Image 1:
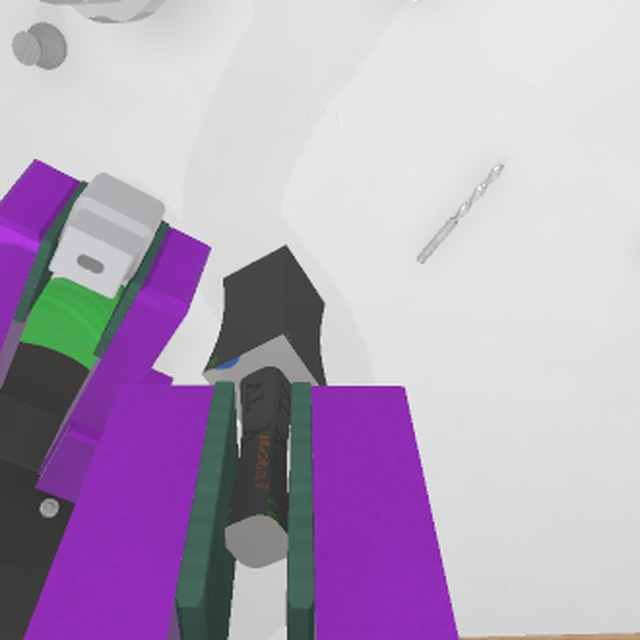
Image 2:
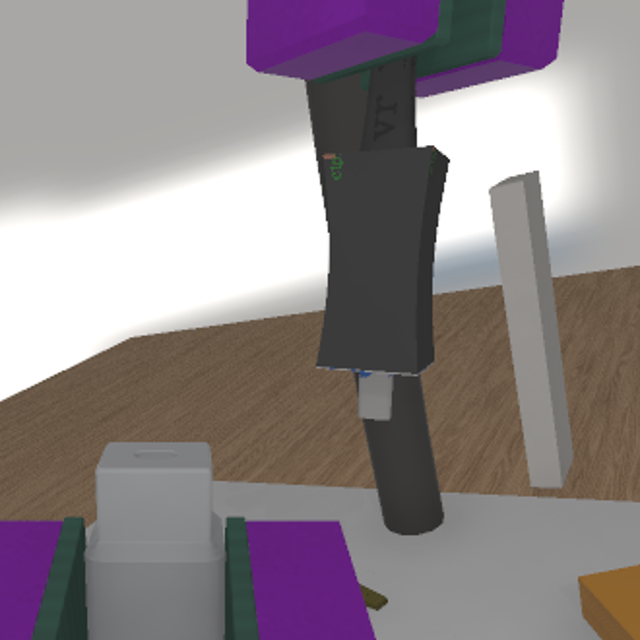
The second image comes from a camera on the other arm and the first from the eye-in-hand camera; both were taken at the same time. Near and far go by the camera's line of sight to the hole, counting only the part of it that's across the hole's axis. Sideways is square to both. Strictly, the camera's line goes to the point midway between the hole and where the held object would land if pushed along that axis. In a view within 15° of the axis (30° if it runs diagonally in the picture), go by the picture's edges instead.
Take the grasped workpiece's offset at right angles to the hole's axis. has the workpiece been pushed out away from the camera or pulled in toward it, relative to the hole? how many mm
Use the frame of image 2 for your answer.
pushed out away from the camera, 19.0 mm
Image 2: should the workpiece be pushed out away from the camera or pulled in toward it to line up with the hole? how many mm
pulled in toward the camera, 19.0 mm
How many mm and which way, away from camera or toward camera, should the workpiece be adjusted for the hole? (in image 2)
19.0 mm toward the camera.
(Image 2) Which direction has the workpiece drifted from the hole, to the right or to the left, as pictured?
It has drifted to the right.
